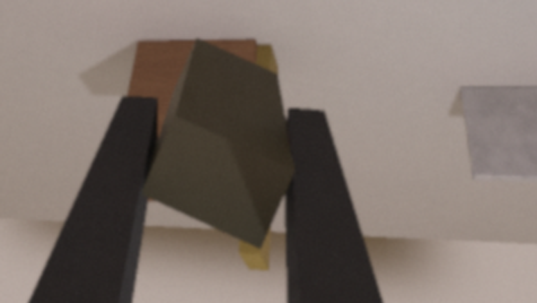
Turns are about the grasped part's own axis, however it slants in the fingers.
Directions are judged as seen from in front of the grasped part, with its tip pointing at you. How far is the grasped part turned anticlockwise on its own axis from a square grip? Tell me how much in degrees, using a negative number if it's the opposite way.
+20

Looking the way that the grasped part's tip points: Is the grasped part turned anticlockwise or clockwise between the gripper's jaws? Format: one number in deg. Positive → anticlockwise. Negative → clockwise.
-20
